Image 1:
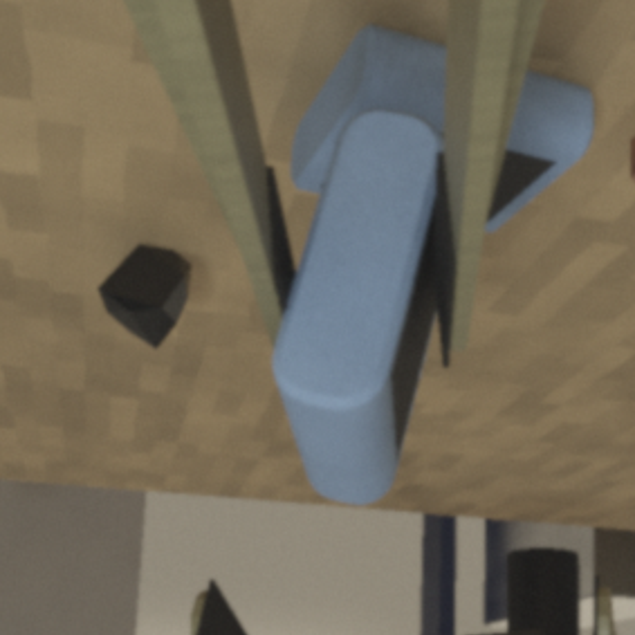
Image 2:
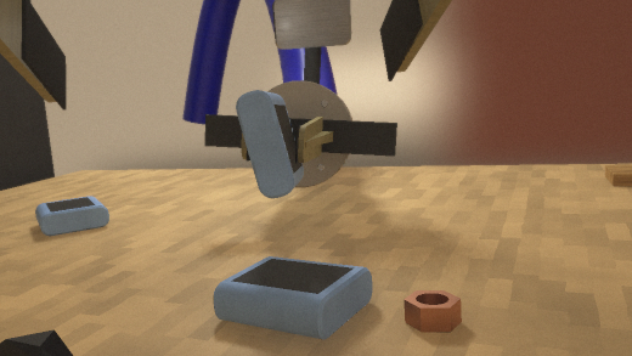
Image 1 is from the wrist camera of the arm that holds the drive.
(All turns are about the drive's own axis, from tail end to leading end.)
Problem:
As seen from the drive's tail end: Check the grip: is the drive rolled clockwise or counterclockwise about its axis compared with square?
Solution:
Clockwise
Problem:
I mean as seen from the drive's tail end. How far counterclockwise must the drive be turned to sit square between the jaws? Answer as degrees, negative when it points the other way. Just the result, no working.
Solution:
19
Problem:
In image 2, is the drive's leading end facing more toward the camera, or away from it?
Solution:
Toward
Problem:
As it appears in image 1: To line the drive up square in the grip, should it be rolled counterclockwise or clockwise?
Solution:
Counterclockwise
